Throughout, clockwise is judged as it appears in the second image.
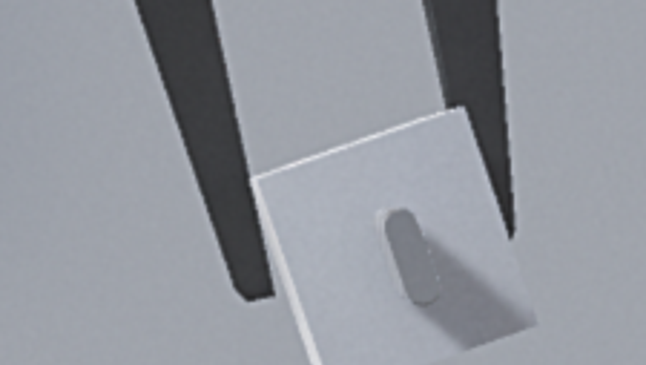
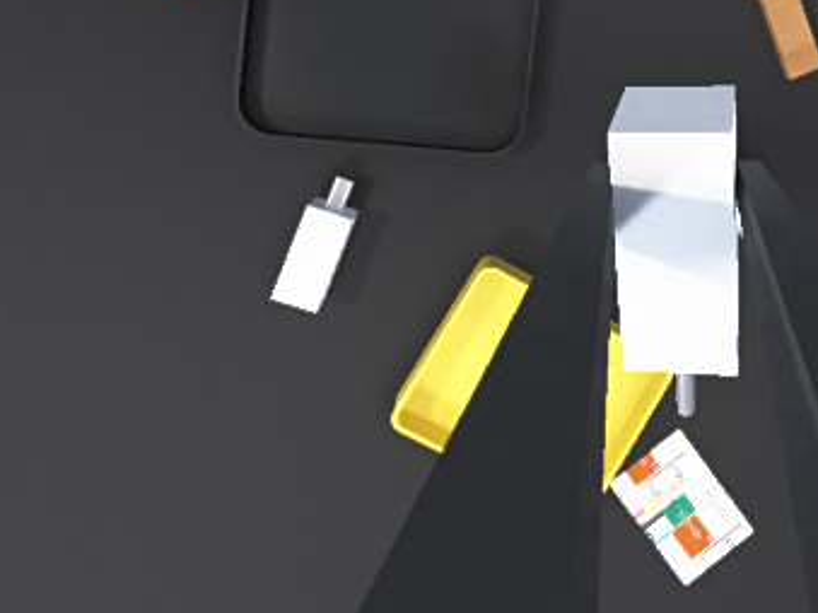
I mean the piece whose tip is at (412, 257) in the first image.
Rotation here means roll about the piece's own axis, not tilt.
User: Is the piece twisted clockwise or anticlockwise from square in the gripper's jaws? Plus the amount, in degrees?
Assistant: clockwise, 7 deg
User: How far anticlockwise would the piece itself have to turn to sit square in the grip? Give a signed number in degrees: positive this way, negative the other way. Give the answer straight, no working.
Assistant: 7
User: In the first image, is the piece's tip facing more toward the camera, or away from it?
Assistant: toward
